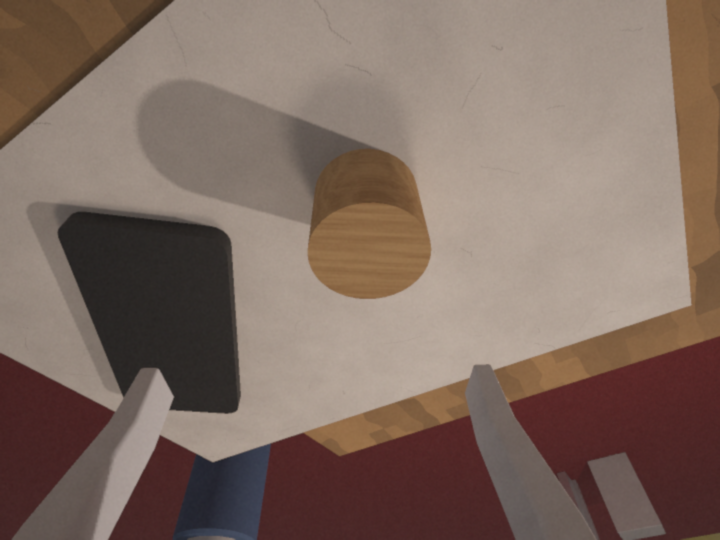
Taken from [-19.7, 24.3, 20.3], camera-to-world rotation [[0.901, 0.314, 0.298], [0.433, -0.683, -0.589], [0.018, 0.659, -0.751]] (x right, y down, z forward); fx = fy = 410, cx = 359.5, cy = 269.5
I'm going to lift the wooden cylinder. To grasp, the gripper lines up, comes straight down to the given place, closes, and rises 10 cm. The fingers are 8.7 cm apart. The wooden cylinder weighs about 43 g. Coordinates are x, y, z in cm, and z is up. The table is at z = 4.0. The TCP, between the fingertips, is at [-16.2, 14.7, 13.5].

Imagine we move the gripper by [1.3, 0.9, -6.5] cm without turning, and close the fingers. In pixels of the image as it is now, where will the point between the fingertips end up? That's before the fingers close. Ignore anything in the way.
[365, 239]

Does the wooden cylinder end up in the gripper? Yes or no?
Yes
